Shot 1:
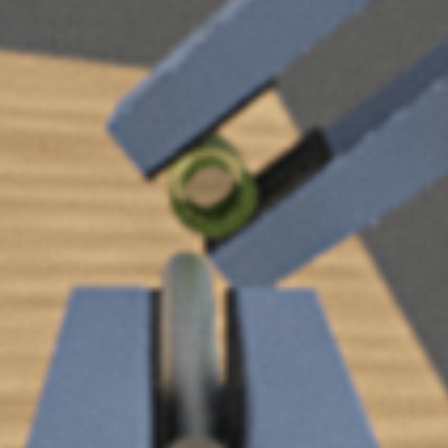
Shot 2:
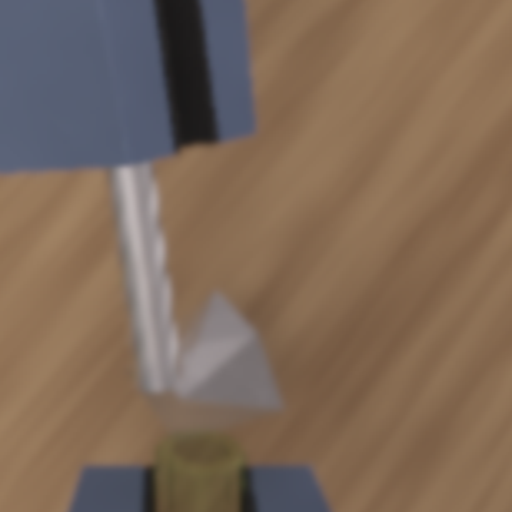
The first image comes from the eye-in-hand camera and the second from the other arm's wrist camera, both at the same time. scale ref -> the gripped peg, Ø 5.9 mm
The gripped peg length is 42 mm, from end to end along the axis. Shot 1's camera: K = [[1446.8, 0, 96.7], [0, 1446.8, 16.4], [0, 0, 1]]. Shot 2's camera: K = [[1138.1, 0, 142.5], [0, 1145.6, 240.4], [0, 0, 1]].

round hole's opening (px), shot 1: [212, 194]
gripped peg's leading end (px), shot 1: [186, 274]
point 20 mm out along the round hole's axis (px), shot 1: [222, 221]
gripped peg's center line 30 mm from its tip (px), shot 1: [192, 398]
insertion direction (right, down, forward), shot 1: [0.03, -0.02, 1.00]
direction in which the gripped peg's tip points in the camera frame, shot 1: [0.04, -0.23, 0.97]
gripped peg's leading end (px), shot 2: [159, 384]
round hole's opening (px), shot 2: [200, 449]
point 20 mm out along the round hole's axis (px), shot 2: [205, 286]
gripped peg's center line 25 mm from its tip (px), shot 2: [130, 180]
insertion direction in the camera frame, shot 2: [-0.01, 0.95, 0.30]
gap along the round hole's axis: 4 mm
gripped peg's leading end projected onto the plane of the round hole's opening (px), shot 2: [158, 417]
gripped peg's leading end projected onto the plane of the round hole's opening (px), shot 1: [185, 267]

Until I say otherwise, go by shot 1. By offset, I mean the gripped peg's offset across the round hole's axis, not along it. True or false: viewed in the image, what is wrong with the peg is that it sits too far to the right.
False

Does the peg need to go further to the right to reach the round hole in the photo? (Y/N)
Y

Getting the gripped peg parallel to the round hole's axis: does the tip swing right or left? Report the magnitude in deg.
left, 0.7°

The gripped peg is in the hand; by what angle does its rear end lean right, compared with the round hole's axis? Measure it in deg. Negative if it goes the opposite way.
-0.7

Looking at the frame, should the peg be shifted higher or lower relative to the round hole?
Higher

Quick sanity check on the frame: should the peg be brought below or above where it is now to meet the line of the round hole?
Above

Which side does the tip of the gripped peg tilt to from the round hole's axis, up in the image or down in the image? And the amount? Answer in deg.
up, 11.9°

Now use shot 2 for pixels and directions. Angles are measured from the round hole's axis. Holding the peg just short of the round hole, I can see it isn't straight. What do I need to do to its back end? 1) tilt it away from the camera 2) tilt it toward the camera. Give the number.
2

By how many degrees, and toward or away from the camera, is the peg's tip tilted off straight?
7.8 degrees, toward the camera.
